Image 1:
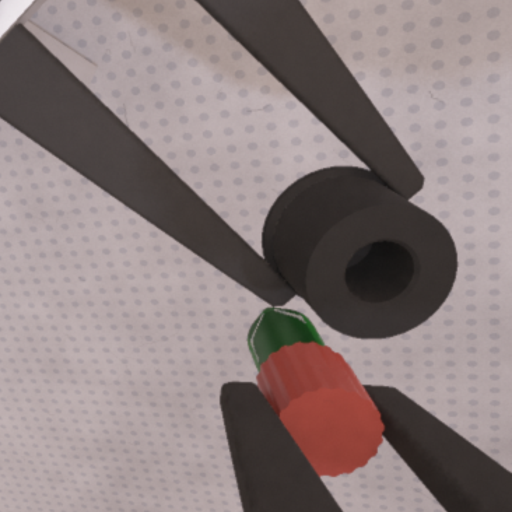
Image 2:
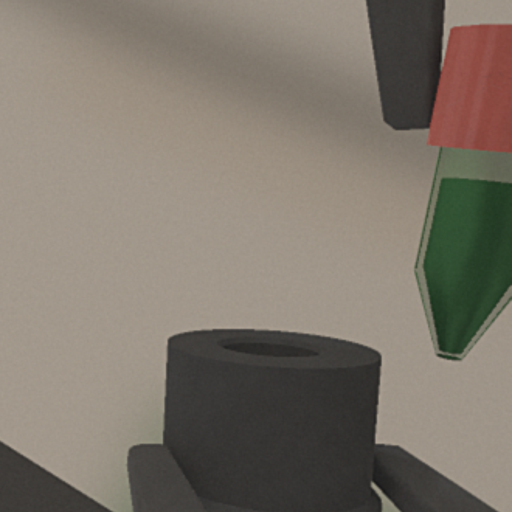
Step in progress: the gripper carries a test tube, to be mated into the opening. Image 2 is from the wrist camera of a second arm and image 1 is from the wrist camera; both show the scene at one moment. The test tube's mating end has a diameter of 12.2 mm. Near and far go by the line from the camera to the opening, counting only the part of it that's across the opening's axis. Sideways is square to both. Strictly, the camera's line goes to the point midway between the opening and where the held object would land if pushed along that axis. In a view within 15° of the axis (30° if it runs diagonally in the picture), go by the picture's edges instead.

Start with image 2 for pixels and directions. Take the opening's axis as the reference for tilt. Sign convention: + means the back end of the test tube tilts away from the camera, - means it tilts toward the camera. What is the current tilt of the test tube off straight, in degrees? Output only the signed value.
-2.6
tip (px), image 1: (269, 314)
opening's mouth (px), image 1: (381, 273)
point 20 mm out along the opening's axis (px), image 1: (434, 318)
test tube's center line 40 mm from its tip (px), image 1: (324, 425)
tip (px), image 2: (448, 357)
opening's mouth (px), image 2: (270, 346)
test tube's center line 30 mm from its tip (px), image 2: (499, 130)
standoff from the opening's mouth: 0.3 mm
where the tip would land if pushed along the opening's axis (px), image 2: (448, 359)
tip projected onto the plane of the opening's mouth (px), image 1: (269, 313)
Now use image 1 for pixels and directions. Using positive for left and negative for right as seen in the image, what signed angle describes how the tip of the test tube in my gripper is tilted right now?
-4.2°
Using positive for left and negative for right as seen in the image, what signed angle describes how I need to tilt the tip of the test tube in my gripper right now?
4.2°
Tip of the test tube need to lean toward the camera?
Yes
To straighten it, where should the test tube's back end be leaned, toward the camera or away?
It should be leaned away from the camera.
